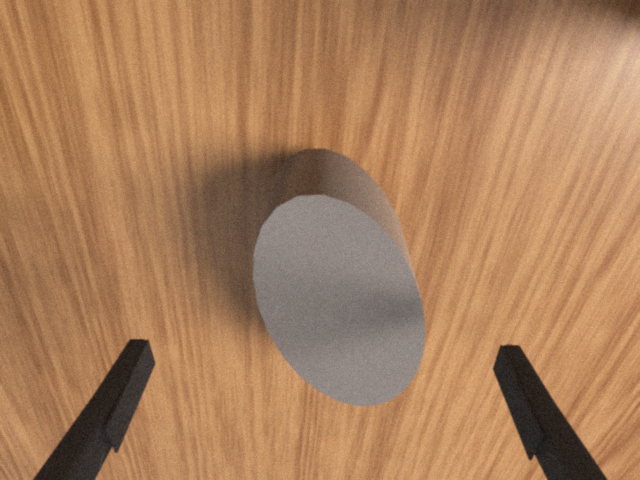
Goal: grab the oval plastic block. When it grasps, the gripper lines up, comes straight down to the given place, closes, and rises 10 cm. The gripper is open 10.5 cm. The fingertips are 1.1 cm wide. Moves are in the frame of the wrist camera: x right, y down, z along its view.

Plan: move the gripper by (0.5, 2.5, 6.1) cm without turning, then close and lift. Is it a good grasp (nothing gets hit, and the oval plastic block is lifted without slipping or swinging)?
No
